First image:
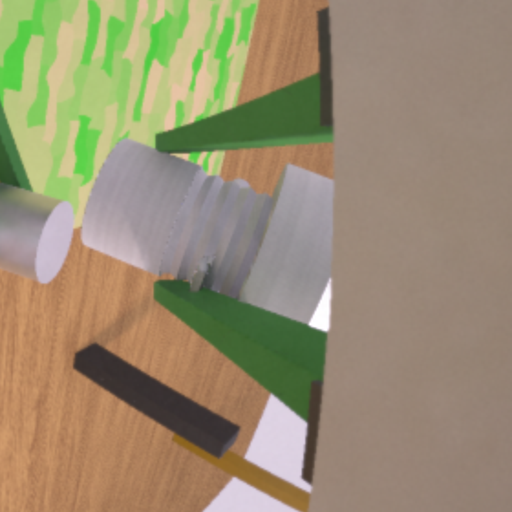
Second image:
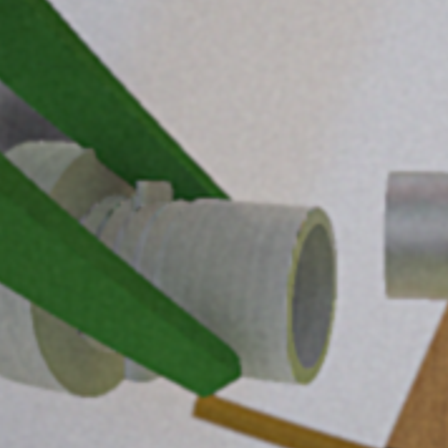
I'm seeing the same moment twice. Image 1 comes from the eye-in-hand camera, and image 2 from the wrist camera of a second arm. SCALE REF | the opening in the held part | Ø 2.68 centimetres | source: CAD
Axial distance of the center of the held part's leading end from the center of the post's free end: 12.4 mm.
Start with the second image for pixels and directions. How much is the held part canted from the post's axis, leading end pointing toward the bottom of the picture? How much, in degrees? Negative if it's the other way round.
3
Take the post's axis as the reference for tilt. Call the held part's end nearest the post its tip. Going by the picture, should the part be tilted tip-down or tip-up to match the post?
tip-up
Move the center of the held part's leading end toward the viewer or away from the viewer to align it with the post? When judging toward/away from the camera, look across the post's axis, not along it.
Away
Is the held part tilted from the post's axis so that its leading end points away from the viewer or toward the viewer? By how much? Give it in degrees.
Toward, 7°
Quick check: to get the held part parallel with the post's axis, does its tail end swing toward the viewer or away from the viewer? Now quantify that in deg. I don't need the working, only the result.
Toward, 7°
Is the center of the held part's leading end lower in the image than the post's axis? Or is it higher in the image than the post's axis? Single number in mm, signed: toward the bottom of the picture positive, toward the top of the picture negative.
12.2
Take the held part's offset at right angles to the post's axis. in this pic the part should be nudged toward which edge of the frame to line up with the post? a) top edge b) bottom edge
a
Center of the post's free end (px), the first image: (55, 242)
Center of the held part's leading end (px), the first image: (106, 191)
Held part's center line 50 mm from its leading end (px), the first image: (270, 255)
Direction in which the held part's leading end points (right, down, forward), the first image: [-0.92, -0.35, 0.19]
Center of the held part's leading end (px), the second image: (314, 296)
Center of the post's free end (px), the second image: (388, 235)
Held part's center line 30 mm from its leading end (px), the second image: (169, 280)
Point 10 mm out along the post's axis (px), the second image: (339, 233)
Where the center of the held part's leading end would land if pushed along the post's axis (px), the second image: (382, 298)
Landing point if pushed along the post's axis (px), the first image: (67, 181)
